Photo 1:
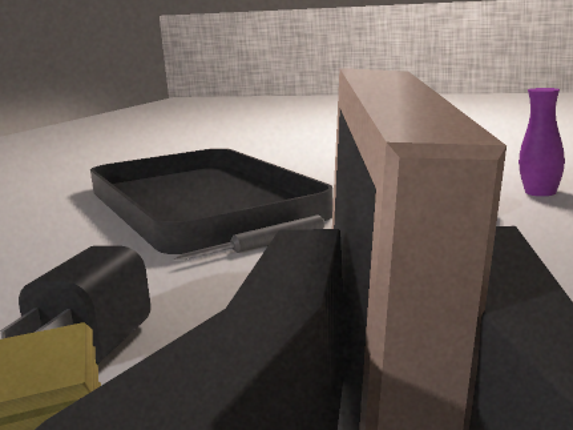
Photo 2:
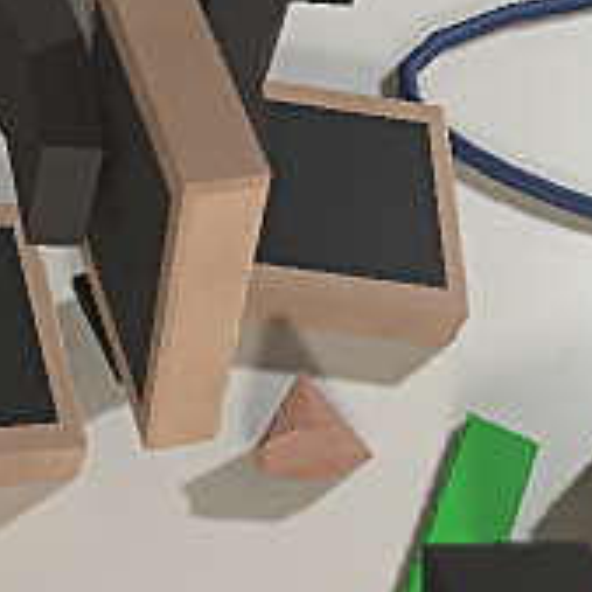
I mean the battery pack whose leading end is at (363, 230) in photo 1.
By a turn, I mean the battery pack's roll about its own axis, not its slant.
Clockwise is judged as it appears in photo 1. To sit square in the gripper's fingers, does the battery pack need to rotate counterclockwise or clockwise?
counterclockwise

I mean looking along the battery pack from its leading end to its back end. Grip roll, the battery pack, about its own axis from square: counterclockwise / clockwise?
counterclockwise

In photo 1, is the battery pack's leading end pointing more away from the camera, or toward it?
away

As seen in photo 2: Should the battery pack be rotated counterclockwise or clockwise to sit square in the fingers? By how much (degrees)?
5° clockwise
